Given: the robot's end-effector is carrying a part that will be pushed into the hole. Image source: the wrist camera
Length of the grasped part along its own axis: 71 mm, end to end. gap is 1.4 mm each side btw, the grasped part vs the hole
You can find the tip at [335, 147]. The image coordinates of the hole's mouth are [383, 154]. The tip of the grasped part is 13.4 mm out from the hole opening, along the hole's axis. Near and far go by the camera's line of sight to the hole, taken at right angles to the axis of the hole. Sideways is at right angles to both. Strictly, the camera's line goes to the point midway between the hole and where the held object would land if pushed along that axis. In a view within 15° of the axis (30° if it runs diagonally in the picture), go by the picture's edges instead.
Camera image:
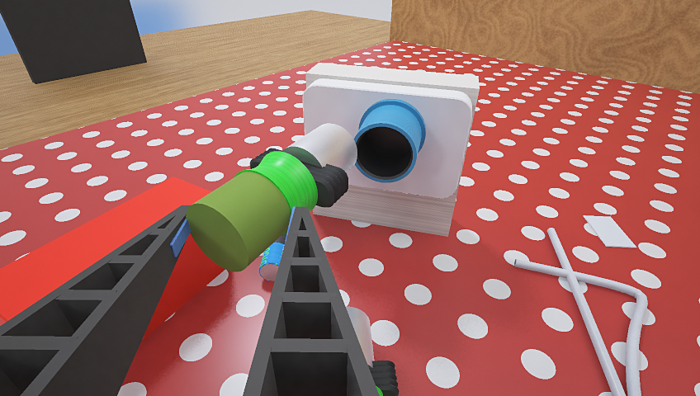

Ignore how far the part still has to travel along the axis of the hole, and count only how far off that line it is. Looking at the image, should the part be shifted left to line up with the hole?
No

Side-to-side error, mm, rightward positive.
-21.0 mm

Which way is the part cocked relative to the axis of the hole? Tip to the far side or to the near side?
near side

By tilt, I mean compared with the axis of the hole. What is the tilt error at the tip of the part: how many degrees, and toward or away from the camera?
6° toward the camera

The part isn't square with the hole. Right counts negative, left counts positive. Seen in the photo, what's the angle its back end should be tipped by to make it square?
-14°

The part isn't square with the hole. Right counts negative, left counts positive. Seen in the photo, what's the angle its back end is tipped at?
14°
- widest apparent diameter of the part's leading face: 50 px
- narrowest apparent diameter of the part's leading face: 37 px
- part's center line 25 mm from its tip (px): [303, 172]
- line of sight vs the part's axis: 40°
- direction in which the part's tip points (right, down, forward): [0.49, -0.49, 0.72]
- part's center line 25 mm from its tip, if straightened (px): [317, 175]
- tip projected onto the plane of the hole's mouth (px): [343, 135]
